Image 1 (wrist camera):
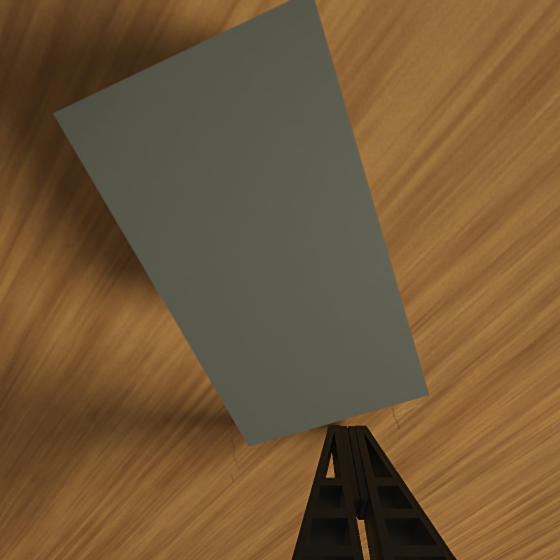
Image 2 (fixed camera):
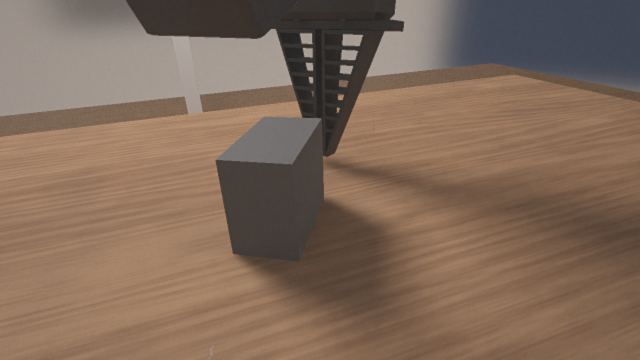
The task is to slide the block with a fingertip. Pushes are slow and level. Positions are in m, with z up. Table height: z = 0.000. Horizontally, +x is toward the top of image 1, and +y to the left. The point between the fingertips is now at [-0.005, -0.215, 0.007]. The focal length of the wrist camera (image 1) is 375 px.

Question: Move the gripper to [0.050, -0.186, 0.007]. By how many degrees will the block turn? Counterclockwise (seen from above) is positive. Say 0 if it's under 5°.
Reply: -16

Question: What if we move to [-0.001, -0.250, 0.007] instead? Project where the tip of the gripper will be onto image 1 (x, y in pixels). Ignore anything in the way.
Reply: [451, 426]

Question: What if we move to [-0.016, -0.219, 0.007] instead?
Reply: [356, 457]

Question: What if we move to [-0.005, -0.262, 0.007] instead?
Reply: [482, 436]
